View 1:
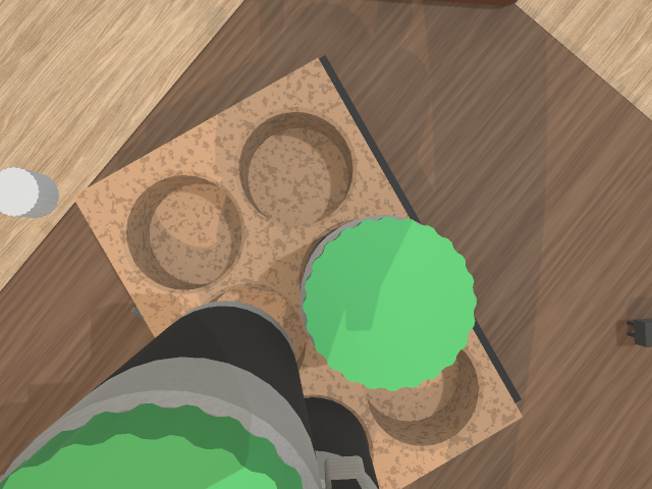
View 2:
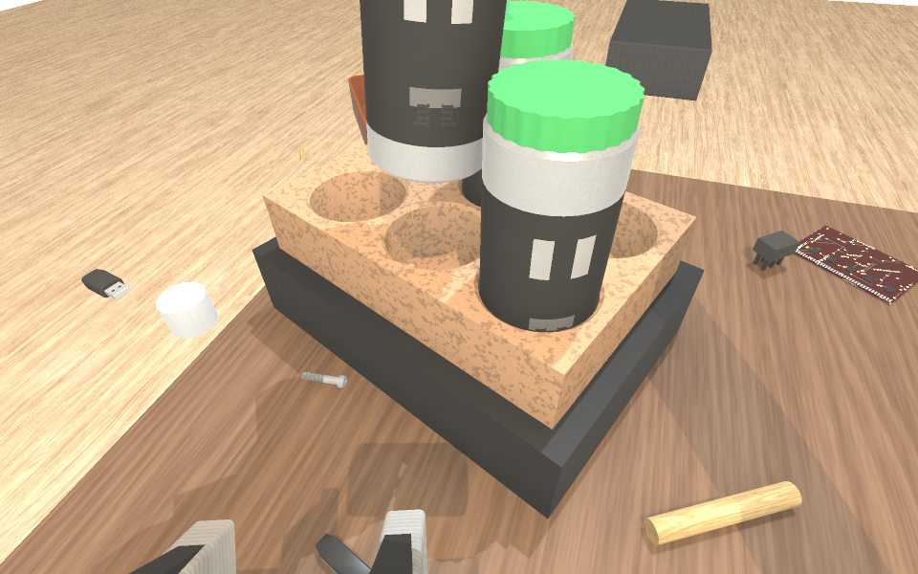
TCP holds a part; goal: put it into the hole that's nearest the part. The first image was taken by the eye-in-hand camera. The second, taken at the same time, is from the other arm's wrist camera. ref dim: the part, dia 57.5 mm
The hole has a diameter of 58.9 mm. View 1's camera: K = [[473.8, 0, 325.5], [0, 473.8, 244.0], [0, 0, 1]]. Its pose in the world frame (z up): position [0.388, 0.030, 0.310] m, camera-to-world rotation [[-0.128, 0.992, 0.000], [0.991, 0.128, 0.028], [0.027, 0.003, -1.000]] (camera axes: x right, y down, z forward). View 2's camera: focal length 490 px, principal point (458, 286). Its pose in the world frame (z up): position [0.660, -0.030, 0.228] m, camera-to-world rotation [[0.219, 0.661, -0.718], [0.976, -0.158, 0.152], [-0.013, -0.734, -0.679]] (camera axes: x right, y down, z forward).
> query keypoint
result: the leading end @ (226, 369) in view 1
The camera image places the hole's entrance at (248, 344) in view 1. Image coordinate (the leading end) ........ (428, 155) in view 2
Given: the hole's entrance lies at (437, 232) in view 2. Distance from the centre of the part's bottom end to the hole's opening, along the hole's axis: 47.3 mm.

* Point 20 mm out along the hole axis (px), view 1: (242, 353)
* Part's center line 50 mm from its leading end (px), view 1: (210, 414)
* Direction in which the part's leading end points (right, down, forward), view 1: [-0.11, -0.01, 0.99]
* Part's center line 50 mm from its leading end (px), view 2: (432, 44)
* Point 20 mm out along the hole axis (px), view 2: (436, 202)
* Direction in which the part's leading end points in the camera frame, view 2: [-0.07, 0.75, 0.66]
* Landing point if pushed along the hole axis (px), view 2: (433, 234)
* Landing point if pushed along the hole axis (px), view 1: (243, 345)
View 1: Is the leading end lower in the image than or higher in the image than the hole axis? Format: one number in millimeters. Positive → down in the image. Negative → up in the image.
0
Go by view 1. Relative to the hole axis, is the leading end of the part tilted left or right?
Left
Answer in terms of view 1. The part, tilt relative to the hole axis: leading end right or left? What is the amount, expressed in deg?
Left, 5°
